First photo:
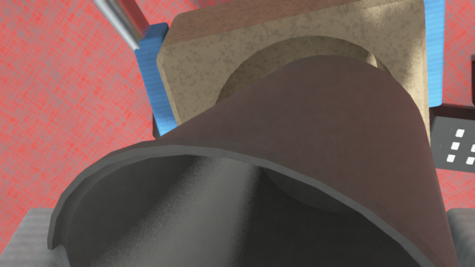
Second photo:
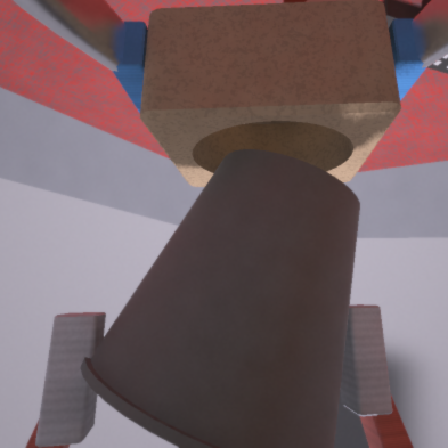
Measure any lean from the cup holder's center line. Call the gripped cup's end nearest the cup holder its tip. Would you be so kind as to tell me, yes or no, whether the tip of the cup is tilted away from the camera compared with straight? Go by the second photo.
Yes
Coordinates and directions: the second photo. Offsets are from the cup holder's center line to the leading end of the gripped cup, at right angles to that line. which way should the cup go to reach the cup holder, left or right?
left
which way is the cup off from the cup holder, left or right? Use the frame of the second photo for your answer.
right
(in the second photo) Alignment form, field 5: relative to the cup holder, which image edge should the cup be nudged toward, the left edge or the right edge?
Left edge
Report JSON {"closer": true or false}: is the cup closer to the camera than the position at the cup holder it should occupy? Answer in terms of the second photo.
{"closer": true}
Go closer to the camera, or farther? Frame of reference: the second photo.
Farther.
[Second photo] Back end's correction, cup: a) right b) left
a
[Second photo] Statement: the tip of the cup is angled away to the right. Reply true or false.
true
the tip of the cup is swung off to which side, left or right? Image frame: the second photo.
right
